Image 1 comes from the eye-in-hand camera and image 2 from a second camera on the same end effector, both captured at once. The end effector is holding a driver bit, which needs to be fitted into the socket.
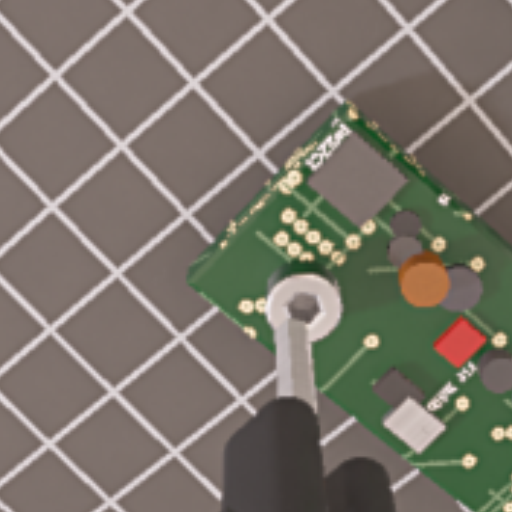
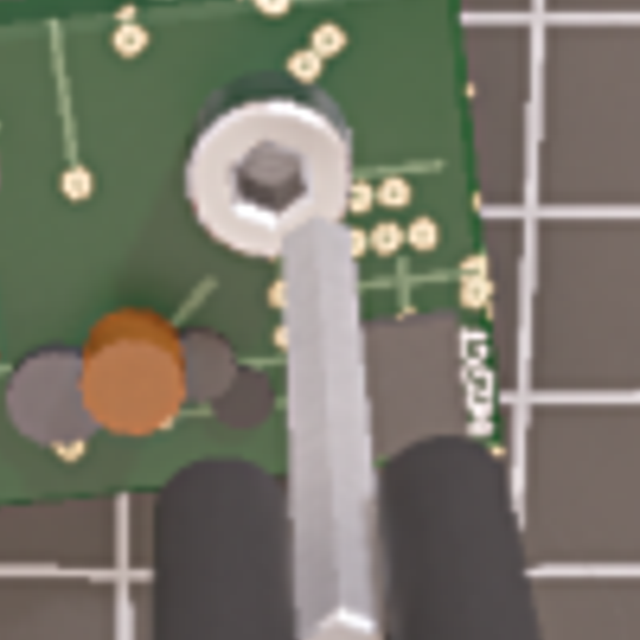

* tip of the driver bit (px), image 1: (292, 332)
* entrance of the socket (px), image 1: (304, 310)
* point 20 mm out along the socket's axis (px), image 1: (310, 366)
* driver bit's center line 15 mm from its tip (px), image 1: (295, 379)
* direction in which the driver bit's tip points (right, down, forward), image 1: [0.02, -0.33, 0.94]
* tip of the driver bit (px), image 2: (318, 249)
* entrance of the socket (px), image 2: (271, 183)
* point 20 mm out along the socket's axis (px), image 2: (276, 303)
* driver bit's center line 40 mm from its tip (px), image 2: (337, 546)
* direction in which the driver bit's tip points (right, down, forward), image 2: [0.03, -0.30, 0.95]
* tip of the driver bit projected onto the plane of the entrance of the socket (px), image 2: (312, 177)
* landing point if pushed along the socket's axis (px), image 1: (289, 299)

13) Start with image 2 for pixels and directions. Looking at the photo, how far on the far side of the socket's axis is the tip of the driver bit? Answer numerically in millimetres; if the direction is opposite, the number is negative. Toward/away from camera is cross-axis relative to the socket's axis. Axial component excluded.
-0.3
